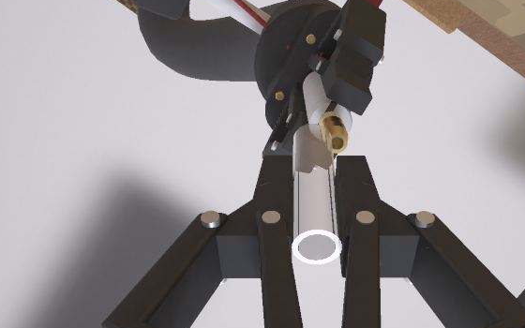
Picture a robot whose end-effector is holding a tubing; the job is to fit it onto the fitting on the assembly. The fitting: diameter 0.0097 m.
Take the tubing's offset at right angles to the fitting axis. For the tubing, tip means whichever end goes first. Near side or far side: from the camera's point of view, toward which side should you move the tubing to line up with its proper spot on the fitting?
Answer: Far side

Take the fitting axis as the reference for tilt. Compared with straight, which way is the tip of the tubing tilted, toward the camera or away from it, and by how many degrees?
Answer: Toward the camera, 13°

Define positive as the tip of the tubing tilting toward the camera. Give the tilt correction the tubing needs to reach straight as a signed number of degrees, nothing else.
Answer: -13

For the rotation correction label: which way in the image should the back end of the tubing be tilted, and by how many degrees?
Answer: Right, 5°

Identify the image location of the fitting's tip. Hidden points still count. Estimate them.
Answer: [337, 143]

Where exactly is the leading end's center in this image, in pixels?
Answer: [312, 139]

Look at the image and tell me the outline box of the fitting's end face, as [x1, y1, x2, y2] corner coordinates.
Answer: [326, 133, 347, 153]

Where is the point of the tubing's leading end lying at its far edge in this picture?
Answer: [316, 154]

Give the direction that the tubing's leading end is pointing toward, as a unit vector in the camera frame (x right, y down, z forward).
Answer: [-0.02, -0.63, 0.78]

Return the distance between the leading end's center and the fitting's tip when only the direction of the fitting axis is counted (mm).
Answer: 2 mm

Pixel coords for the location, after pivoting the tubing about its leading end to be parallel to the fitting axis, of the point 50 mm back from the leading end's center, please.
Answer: [324, 206]

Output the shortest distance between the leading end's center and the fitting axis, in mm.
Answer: 9 mm
